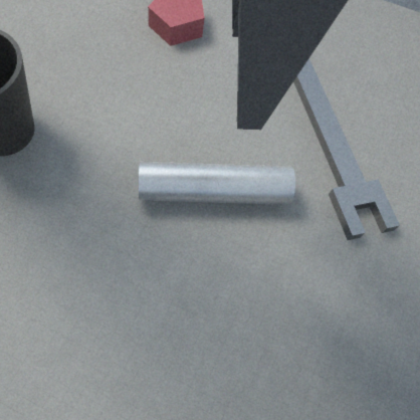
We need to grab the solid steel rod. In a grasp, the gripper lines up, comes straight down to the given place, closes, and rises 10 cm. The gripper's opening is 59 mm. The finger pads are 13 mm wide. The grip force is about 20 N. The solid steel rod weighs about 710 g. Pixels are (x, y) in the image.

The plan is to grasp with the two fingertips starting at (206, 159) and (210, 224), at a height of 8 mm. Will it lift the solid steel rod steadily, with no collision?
Yes
